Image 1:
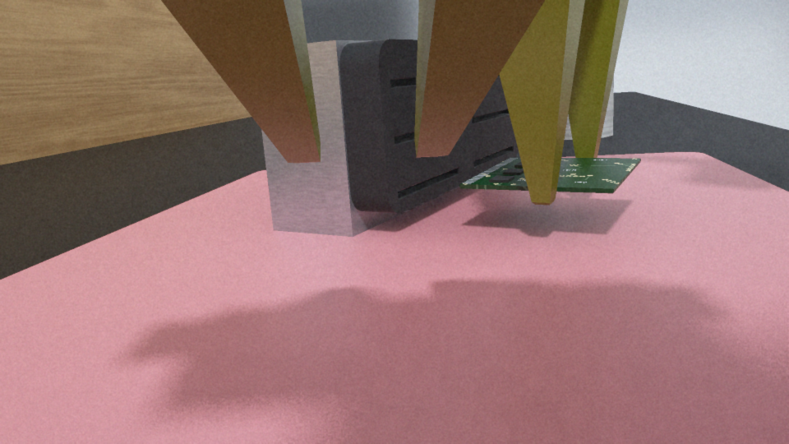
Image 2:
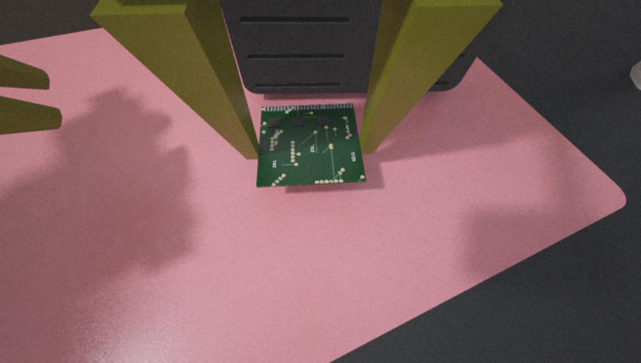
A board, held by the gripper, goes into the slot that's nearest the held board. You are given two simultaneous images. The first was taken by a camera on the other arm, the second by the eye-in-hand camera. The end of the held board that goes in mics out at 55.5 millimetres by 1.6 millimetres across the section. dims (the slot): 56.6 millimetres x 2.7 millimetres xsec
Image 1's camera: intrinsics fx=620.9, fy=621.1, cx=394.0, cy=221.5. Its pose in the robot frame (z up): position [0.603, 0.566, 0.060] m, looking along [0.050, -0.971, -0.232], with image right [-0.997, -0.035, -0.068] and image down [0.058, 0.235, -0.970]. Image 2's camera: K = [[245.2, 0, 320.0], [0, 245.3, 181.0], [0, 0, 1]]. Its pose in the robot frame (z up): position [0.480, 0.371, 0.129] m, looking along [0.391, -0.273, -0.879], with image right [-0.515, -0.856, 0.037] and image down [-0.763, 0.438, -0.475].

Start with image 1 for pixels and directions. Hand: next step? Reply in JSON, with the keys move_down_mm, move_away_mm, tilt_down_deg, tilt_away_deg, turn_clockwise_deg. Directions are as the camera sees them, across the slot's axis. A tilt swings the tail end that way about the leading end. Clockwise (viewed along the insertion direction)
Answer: {"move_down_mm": 4.8, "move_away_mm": -4.3, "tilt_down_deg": 0, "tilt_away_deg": 0, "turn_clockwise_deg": 2}
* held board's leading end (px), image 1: x=487, y=171
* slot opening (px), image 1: x=431, y=181
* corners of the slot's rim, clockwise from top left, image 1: x=398, y=191, x=459, y=167, x=459, y=173, x=398, y=198
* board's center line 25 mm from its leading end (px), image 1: x=548, y=172
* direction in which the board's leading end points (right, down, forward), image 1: [-0.87, -0.06, 0.49]
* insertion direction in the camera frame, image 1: [-0.87, -0.06, 0.49]
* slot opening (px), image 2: x=298, y=85
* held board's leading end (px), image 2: x=307, y=105
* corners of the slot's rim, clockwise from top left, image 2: x=255, y=84, x=341, y=83, x=340, y=86, x=256, y=87
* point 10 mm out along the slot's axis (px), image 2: x=299, y=96
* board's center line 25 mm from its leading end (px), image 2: x=309, y=138
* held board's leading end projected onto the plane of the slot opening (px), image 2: x=306, y=80
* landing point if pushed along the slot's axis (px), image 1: x=436, y=170
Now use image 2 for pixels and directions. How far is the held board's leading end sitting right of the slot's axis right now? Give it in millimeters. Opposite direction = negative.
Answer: 5.1
